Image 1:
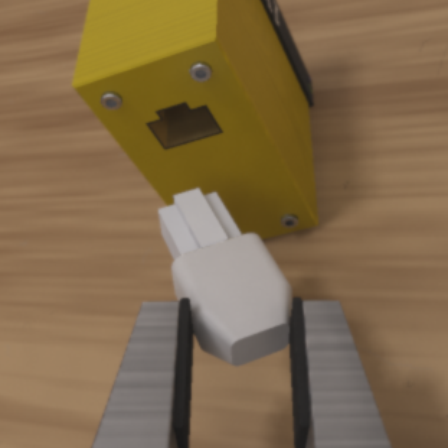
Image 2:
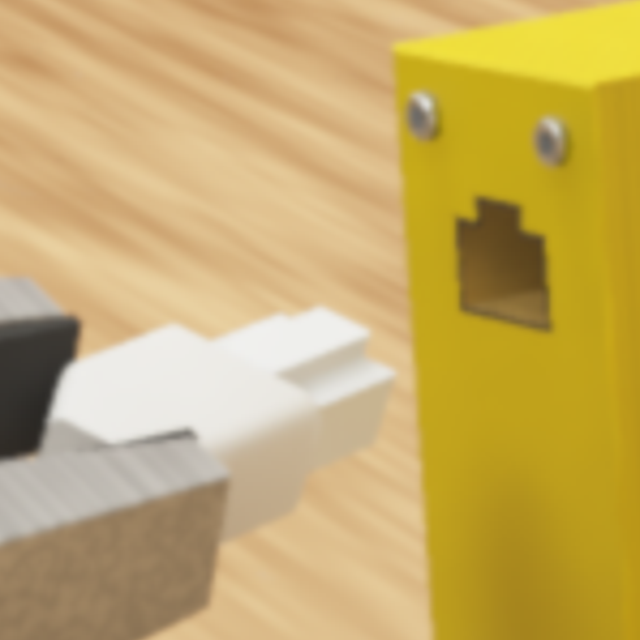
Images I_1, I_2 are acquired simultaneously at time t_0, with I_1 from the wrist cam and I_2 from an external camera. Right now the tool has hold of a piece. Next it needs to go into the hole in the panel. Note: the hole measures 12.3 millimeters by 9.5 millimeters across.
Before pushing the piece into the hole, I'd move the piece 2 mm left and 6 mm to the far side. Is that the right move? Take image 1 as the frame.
Not yet. That move goes the wrong way. Swing the piece's rear end 22 degrees left and 12 degrees to the far side, pivoting on its leading end. Twist it 22 degrees counterclockwise, as seen from its rear end. Shift the piece 2 mm left and 6 mm to the near side. Then guide it straight in.
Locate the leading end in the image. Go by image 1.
(188, 212)
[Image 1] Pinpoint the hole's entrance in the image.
(184, 127)
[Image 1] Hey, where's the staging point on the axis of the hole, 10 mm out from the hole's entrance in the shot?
(182, 165)
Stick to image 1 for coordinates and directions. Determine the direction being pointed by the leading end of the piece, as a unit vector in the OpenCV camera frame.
[-0.40, -0.61, 0.69]
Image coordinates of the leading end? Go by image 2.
(329, 378)
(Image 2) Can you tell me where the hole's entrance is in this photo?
(502, 273)
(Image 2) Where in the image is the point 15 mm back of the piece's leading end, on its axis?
(229, 420)
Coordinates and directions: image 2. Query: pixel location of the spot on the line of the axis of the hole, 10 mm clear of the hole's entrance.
(402, 294)
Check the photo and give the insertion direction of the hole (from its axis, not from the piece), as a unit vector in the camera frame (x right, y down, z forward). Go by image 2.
[0.78, -0.12, 0.62]
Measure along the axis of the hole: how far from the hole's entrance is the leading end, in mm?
17 mm
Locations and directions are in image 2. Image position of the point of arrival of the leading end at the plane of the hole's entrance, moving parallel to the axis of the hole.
(498, 341)
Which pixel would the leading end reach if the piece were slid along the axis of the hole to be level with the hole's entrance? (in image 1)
(191, 148)
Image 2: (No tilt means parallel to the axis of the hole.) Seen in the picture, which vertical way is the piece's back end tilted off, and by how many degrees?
Down, 6°
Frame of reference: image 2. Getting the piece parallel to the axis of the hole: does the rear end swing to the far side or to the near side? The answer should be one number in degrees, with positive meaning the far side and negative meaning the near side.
24
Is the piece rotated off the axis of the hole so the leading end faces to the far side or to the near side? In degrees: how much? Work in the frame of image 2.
Far side, 24 degrees
